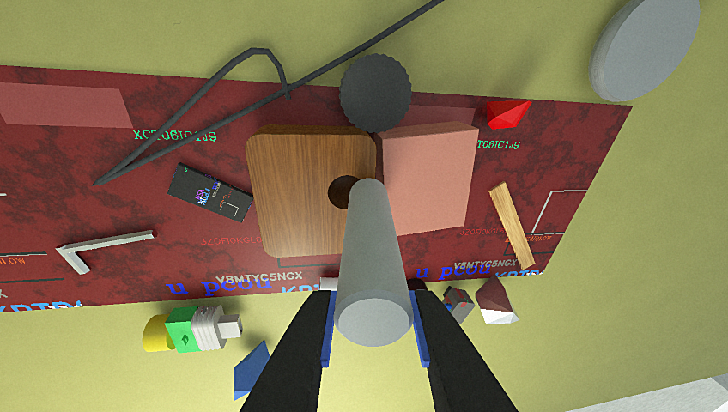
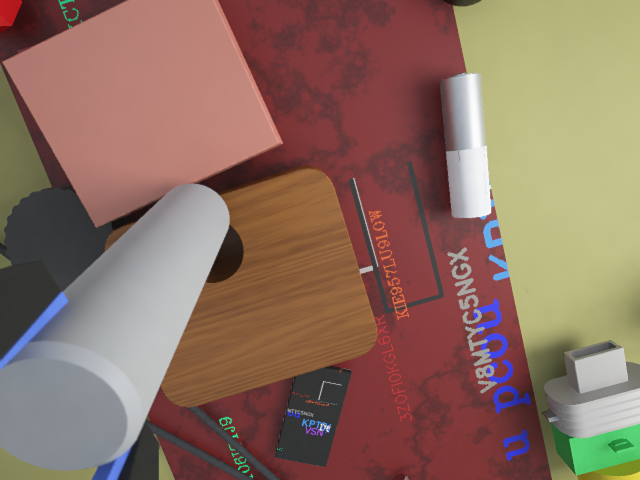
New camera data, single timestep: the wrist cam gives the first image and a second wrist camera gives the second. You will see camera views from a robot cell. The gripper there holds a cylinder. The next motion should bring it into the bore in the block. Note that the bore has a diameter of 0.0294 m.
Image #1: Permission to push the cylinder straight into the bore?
No. Swing the cylinder's tail end 8° to the right and 5° away from the viewer, pivoting on its leading end. Shift the cylinder 15.8 mm to the left and 5.3 mm toward the viewer. Then push it straight in.
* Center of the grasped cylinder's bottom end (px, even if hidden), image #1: (368, 195)
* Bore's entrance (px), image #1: (346, 192)
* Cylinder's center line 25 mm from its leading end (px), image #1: (369, 209)
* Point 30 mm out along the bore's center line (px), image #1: (350, 212)
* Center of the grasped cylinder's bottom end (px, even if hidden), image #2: (195, 216)
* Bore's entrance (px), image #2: (210, 250)
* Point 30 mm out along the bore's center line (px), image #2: (193, 269)
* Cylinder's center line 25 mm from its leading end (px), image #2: (180, 237)
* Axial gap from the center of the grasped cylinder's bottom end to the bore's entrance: 3.8 mm
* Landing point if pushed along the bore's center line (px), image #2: (197, 214)
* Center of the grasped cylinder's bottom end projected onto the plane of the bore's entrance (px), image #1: (367, 192)
